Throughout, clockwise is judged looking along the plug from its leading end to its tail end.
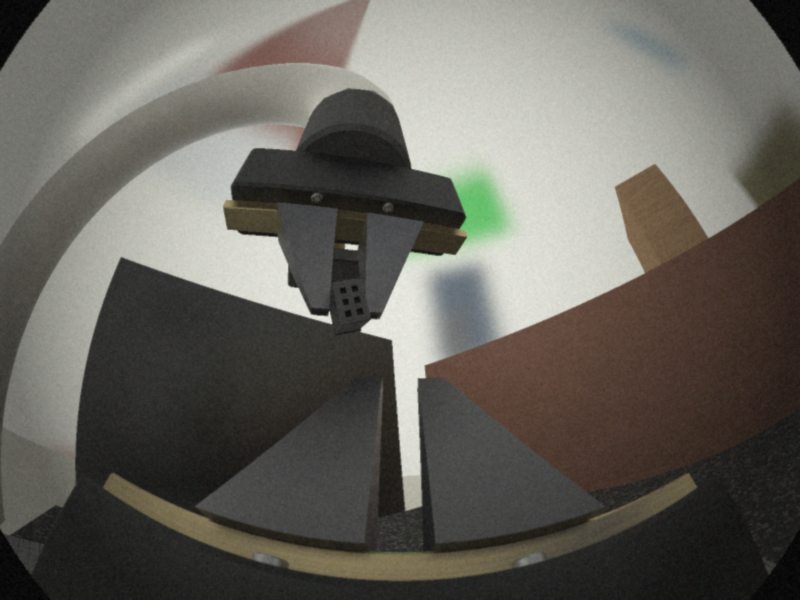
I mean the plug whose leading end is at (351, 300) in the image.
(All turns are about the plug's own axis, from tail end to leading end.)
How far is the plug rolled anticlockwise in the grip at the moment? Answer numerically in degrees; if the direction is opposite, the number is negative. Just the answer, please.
+15
